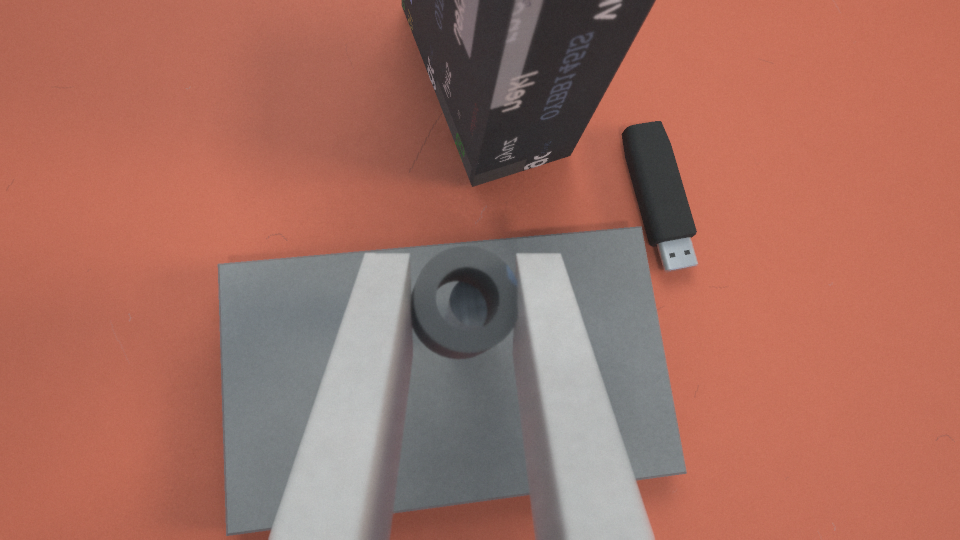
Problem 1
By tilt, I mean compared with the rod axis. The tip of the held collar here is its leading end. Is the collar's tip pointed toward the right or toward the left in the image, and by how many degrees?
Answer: Toward the left, 4°
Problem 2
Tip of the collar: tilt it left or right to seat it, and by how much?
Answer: Right by 4°
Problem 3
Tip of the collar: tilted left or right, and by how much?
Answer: Left by 4°
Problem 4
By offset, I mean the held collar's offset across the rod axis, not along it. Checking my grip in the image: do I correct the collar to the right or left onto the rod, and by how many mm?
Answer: Right, 3 mm
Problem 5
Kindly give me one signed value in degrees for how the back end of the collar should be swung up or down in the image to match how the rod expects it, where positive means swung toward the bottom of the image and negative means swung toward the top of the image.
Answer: -2°
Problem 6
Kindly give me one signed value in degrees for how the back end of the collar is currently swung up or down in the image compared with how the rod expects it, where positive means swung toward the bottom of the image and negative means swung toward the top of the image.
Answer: +2°
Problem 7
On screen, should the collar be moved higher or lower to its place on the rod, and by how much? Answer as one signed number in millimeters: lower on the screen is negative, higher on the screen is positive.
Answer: +2 mm
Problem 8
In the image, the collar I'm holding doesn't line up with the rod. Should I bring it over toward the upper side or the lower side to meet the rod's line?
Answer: upper
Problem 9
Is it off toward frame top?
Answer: No
